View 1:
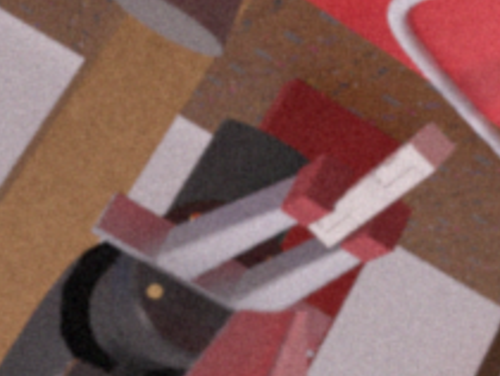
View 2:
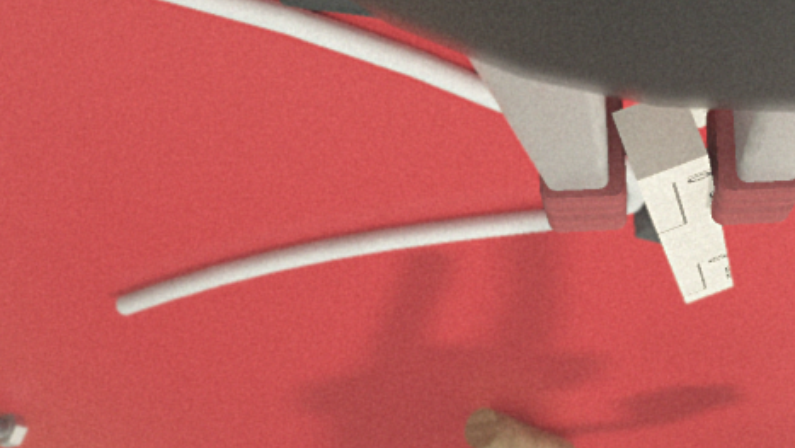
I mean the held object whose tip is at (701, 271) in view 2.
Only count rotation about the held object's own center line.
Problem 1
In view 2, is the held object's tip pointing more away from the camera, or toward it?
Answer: Away

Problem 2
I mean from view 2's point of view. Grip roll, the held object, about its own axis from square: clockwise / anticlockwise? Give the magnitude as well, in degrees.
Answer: 17 deg anticlockwise
